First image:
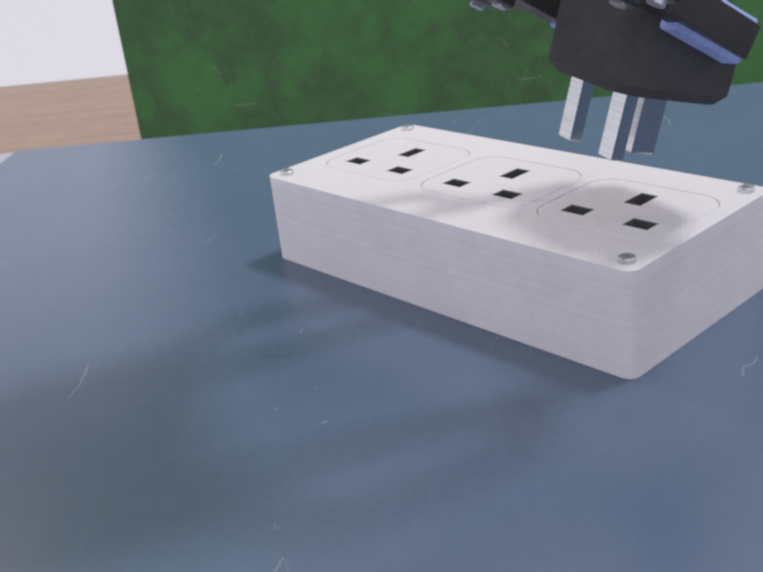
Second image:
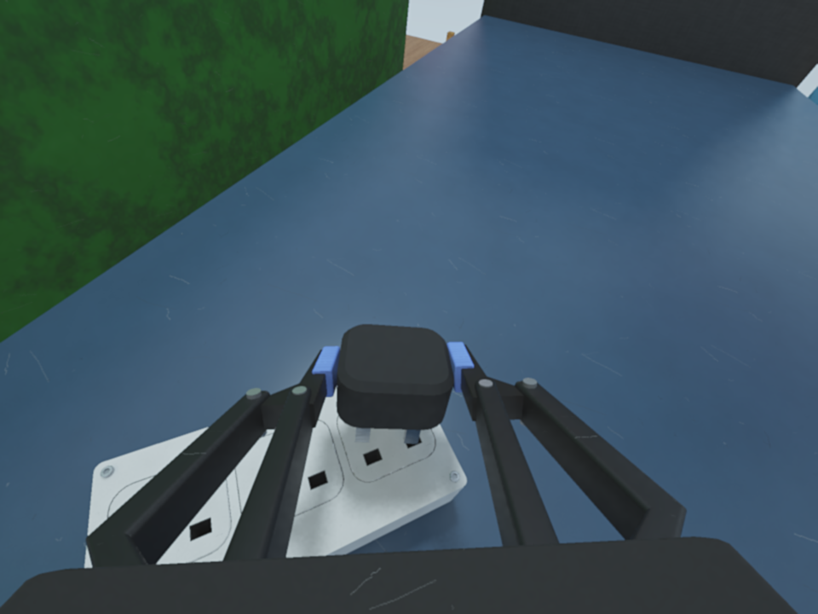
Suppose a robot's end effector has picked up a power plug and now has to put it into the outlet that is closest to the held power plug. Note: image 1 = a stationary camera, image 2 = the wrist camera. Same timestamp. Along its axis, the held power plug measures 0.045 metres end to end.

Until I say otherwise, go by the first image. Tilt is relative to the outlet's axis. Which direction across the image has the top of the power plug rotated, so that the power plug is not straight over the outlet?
Right

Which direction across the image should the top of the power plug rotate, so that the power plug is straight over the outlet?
Left

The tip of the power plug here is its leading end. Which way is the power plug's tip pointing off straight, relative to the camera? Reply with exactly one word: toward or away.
toward

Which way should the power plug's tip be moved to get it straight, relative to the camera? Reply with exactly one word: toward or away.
away

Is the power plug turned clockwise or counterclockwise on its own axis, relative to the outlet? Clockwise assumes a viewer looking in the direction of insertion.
Clockwise

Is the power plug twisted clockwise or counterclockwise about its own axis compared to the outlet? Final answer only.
Clockwise

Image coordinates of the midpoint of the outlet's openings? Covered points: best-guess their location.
(626, 206)

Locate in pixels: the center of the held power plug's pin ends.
(616, 150)

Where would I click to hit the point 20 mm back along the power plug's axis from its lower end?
(633, 82)

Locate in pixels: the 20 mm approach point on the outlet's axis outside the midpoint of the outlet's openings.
(626, 142)

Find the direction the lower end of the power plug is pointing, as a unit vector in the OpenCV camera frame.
[-0.16, 0.93, 0.34]

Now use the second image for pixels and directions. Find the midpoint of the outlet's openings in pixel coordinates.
(386, 430)

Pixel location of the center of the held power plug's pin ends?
(386, 422)

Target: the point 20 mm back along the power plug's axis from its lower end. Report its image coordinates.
(390, 393)

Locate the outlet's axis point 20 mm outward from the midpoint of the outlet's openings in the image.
(389, 415)

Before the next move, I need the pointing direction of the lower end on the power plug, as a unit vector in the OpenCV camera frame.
[-0.13, 0.83, 0.54]

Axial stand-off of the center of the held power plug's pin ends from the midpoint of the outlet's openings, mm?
17.7 mm

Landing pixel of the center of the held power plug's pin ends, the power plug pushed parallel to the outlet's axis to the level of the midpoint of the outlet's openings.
(383, 435)

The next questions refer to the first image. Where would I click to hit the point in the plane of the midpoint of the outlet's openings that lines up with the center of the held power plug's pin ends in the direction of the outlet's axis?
(617, 207)
